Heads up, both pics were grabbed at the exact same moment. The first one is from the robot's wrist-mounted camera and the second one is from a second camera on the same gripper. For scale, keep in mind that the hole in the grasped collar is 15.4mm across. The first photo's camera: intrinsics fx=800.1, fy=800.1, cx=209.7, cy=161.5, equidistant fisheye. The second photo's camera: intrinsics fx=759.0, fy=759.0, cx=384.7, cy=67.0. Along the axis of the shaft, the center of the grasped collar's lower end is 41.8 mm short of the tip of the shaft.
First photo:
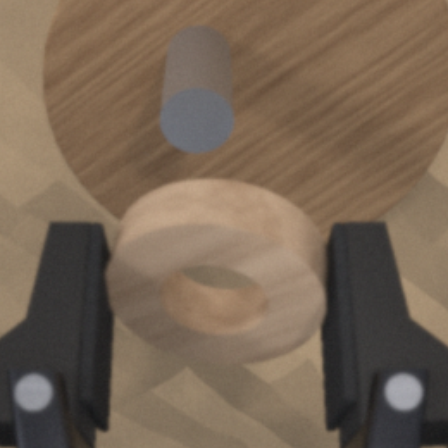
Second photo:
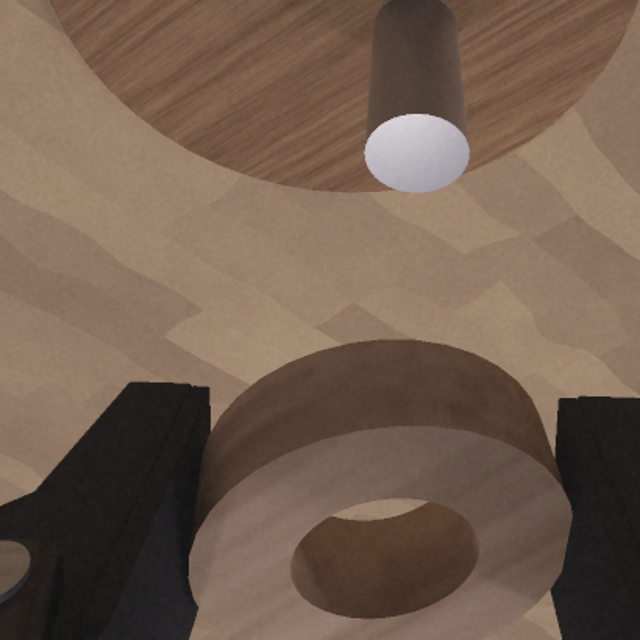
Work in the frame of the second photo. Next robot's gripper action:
Swing the grasped collar's back end 8 degrees left and 10 degrees away from the camera, pivoting on its leading end. Move the grasped collar 4 mm right. Then guide it straight on.
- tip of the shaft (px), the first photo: (196, 121)
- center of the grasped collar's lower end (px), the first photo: (221, 255)
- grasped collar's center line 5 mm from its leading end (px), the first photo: (217, 281)
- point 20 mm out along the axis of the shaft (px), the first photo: (195, 178)
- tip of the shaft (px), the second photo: (417, 154)
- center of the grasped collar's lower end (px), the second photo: (375, 465)
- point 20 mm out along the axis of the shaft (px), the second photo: (418, 272)
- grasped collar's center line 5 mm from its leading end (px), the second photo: (381, 518)
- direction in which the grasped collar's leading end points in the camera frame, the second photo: [-0.11, -0.43, 0.90]
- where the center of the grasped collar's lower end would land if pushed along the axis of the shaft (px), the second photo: (386, 156)
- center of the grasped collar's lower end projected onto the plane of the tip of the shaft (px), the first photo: (218, 118)
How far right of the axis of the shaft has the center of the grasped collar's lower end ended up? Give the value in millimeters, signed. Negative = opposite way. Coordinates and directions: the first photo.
4
